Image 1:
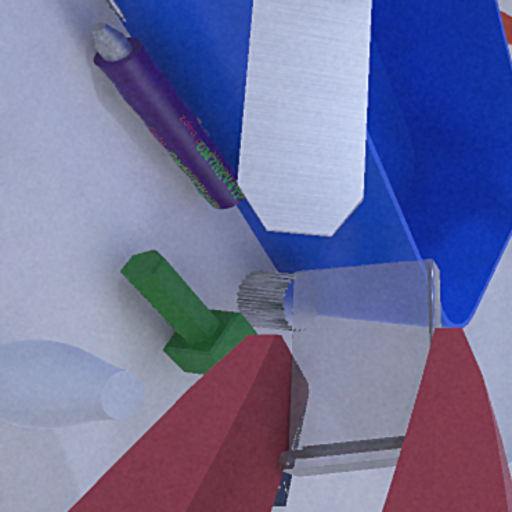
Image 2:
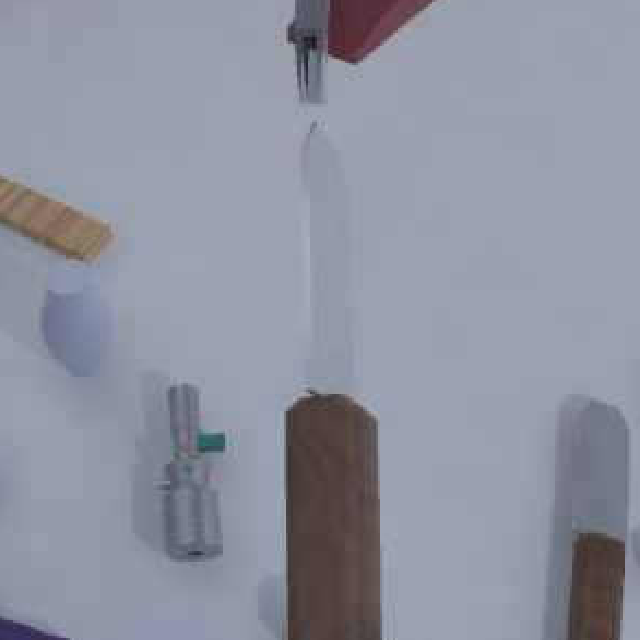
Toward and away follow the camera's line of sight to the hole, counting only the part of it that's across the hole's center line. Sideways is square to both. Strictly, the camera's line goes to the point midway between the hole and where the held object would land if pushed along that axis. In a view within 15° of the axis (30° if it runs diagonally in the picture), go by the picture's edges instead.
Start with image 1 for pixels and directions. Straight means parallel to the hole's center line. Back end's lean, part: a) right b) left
a

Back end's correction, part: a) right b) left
b

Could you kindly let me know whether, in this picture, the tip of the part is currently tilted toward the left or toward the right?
The tip is tilted toward the left.

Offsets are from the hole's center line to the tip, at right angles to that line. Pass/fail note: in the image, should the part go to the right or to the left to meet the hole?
To the right

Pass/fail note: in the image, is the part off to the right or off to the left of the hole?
Off to the left

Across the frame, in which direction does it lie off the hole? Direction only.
left

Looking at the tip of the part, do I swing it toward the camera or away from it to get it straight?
Toward

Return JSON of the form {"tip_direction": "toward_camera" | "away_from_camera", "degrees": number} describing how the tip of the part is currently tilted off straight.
{"tip_direction": "away_from_camera", "degrees": 4}

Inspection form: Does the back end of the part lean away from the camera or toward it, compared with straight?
The back end leans 4° toward the camera.
